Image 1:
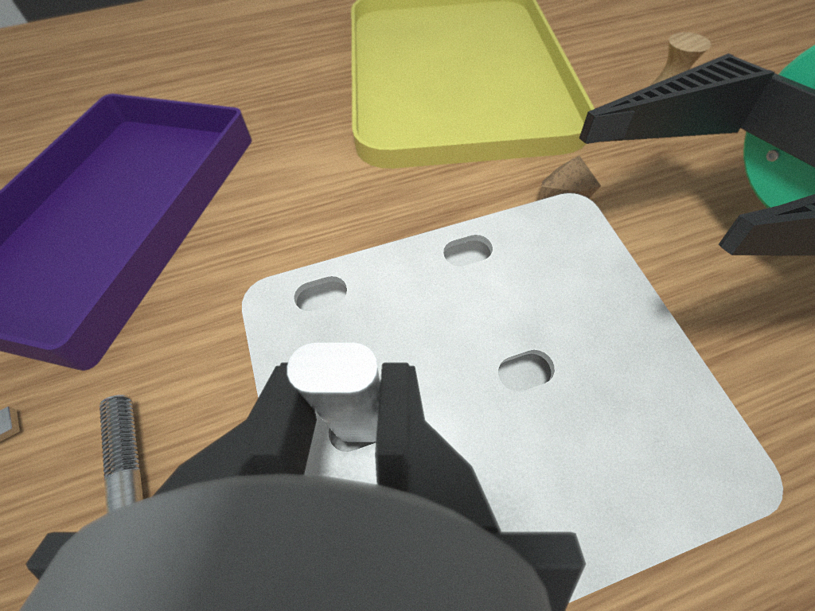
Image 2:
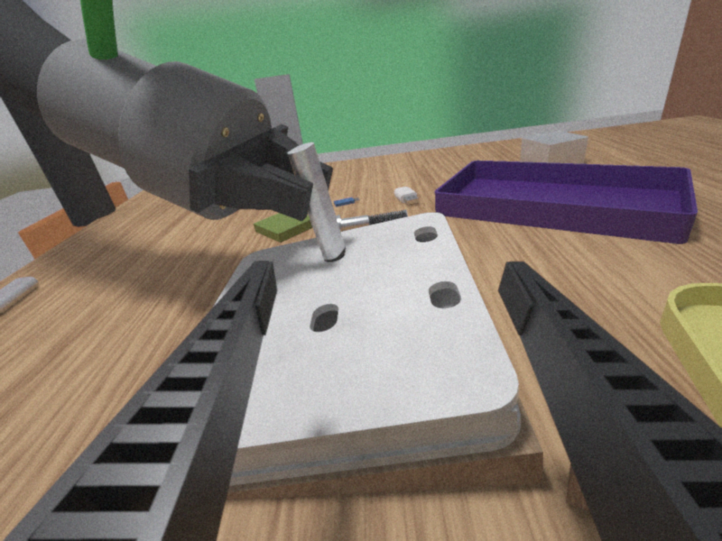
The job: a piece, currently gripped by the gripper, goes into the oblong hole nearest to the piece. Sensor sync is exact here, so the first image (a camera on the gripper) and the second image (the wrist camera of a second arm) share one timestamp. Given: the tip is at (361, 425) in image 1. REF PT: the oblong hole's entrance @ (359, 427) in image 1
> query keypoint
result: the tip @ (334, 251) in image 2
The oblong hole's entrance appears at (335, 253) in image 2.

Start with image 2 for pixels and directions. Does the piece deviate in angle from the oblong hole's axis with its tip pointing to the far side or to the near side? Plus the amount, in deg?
0°
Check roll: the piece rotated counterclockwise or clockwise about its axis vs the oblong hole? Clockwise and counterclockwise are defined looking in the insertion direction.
Clockwise
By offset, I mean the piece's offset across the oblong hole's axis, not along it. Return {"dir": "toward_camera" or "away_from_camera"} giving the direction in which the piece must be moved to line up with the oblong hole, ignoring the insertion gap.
{"dir": "away_from_camera"}
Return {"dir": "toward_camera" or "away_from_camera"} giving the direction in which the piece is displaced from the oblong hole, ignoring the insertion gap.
{"dir": "toward_camera"}
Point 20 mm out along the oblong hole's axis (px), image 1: (352, 415)
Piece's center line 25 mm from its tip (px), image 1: (353, 409)
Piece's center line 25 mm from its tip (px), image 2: (322, 215)
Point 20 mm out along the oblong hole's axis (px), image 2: (326, 225)
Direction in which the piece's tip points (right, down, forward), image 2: [0.24, 0.84, 0.48]
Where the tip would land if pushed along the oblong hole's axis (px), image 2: (335, 254)
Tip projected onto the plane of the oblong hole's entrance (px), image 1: (361, 426)
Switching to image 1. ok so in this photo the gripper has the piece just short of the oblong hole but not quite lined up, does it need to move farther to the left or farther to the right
farther to the left
